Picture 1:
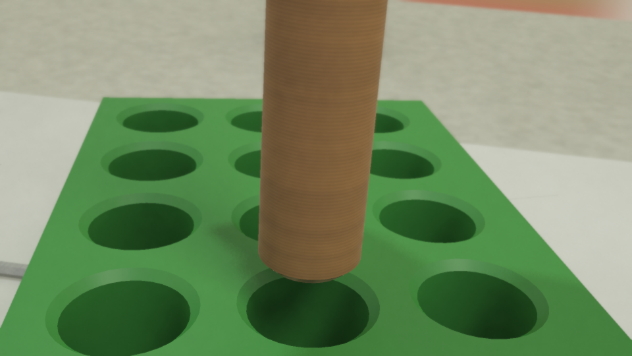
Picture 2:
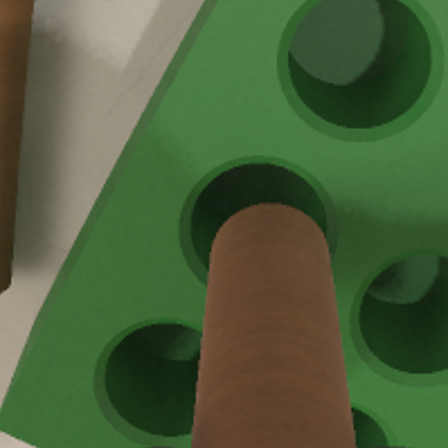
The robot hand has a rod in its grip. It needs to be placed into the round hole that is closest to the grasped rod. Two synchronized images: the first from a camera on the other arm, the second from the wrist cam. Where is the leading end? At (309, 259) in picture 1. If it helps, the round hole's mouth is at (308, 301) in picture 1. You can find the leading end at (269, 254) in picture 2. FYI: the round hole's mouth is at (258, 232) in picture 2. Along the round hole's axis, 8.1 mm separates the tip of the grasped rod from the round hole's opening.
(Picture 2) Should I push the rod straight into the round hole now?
No. Move the rod 1.9 mm to the left. Then slide it straight in.
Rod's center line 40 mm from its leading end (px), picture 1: (323, 55)
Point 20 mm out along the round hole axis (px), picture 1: (314, 209)
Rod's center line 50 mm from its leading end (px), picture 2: (272, 399)
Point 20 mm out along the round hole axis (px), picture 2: (258, 276)
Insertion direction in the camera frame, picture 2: [-0.03, -0.49, 0.87]
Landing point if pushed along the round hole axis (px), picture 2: (269, 237)
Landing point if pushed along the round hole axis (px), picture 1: (306, 295)
